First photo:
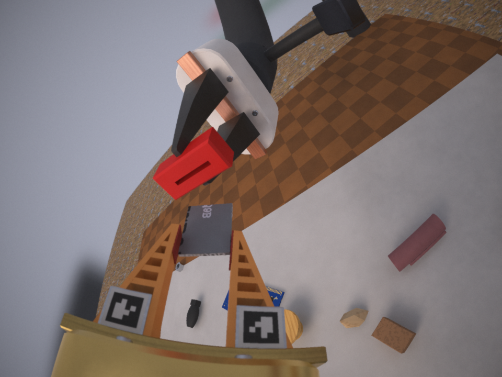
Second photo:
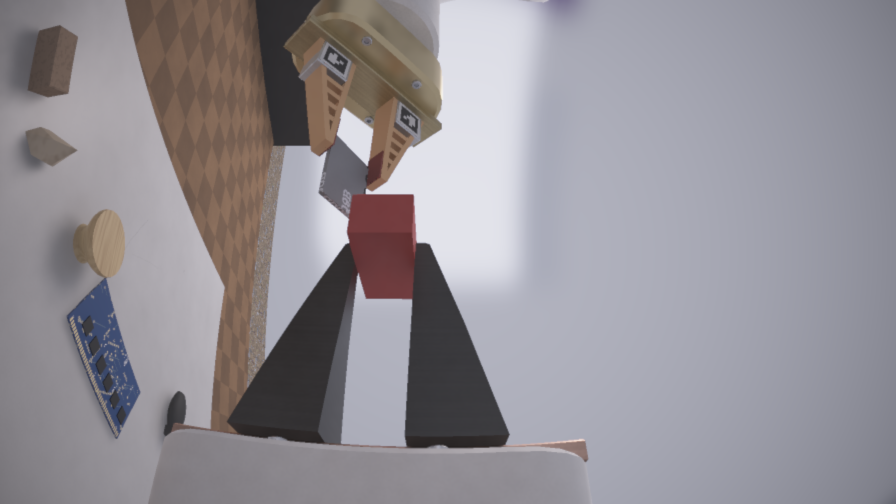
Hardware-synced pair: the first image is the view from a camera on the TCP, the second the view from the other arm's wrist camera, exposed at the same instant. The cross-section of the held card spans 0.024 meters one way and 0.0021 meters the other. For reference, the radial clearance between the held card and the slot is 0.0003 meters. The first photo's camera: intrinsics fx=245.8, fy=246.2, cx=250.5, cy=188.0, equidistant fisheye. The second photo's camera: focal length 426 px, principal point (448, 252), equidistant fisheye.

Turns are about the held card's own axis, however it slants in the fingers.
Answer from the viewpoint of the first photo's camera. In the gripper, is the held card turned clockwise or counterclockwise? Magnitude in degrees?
counterclockwise, 12 degrees

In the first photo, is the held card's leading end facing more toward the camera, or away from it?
away

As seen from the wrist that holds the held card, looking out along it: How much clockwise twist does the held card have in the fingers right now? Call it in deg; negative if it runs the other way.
-12

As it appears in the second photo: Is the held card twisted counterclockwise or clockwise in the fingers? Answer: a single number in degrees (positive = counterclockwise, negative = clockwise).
-12

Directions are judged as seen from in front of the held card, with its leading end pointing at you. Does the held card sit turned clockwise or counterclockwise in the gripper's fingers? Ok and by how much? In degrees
clockwise, 12 degrees
